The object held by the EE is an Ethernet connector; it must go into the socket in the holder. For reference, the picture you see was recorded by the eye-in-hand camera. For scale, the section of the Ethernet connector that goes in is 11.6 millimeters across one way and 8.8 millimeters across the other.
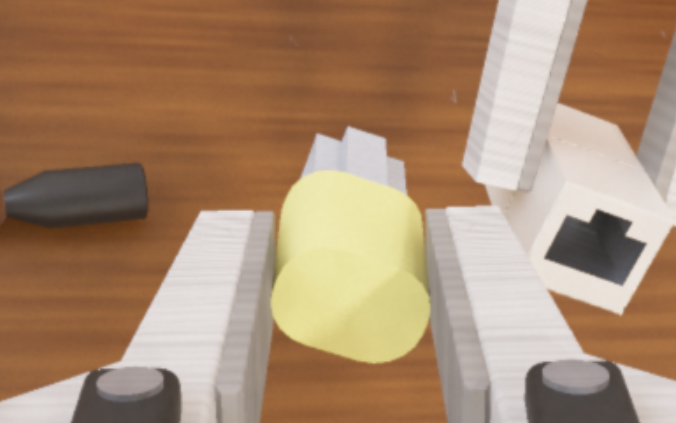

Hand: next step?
Swing the Ethernet connector's rear end 2 degrees right, pivoting on its tip. Turn it 3 degrees clockwise, as seen from its rear end. Shift the Ethernet connector 27.4 mm right and 21.8 mm away from the camera. Then push it straight in.

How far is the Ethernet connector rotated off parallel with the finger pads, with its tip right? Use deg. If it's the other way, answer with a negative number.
+1
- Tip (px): (351, 169)
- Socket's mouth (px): (595, 251)
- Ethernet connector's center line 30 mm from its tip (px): (350, 285)
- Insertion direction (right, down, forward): [-0.03, -0.44, 0.90]
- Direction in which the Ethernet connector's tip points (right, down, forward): [0.01, -0.43, 0.90]

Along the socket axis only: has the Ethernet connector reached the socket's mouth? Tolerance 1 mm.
Yes
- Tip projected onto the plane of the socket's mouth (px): (351, 167)
